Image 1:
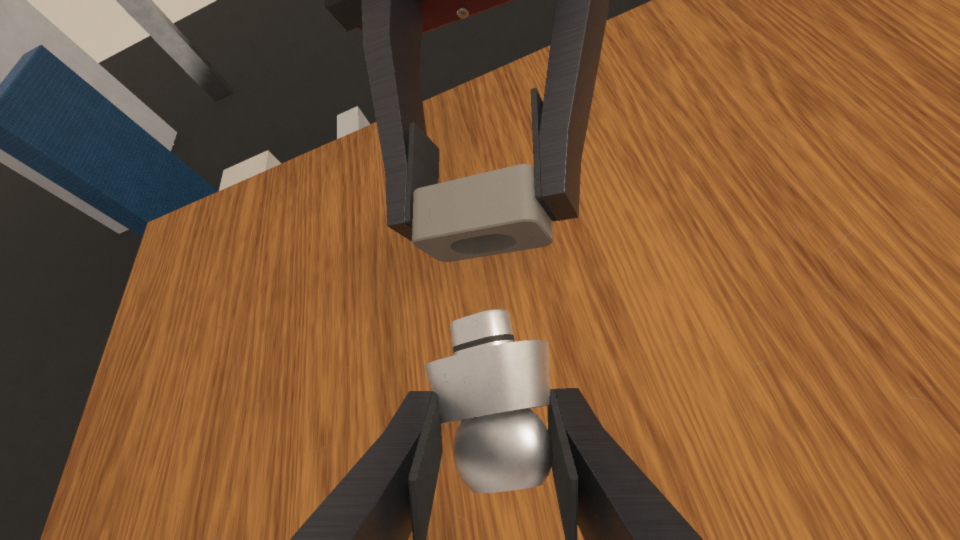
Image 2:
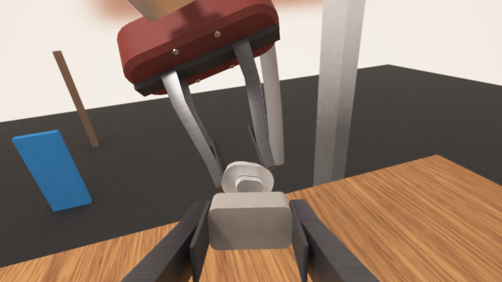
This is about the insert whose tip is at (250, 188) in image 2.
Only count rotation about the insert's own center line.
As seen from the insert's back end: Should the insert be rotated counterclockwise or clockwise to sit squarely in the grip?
clockwise

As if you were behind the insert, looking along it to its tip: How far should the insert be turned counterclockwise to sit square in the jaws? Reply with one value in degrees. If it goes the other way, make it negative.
-30.3
